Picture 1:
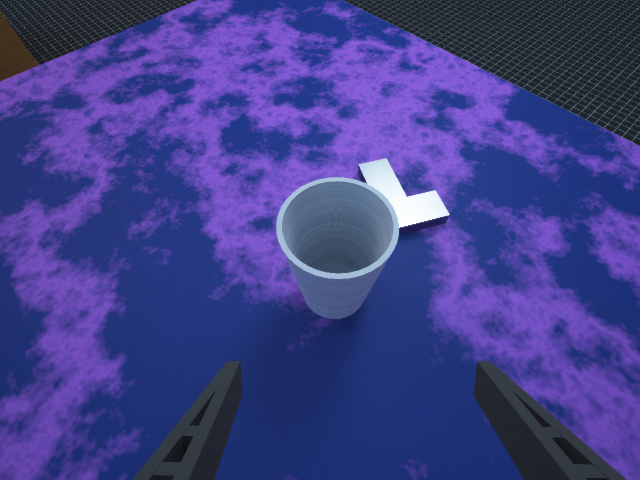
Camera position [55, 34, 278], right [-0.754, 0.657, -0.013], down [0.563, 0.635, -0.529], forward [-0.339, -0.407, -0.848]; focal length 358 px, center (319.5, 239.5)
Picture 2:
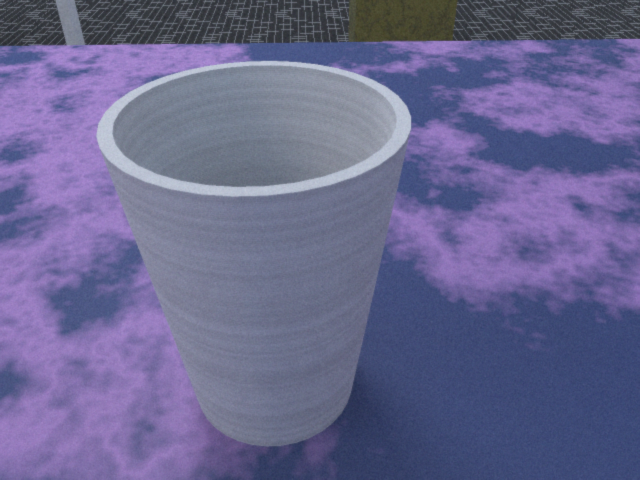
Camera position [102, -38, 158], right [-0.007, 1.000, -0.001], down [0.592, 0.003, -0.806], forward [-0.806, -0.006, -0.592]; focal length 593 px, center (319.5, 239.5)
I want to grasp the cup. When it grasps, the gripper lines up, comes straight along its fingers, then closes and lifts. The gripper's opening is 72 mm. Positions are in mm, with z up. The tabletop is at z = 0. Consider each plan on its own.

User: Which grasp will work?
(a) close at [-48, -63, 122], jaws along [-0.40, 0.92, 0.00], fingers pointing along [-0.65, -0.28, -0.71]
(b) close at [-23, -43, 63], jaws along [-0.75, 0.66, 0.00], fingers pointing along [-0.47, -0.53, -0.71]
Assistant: (b)
